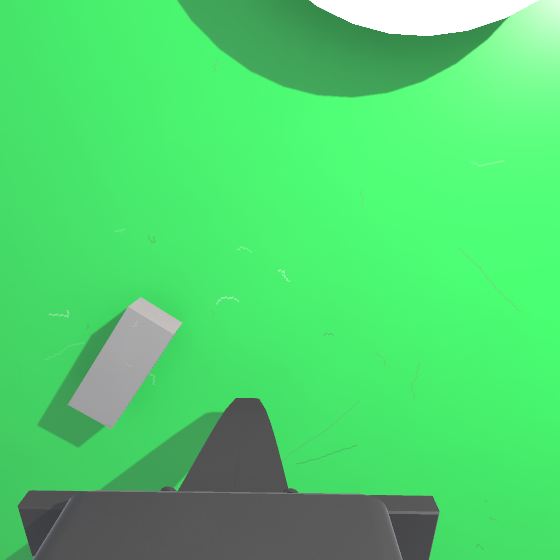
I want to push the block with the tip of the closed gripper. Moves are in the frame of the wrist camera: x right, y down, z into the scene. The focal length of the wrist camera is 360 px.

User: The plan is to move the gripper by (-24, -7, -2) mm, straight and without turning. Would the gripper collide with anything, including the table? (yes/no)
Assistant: no
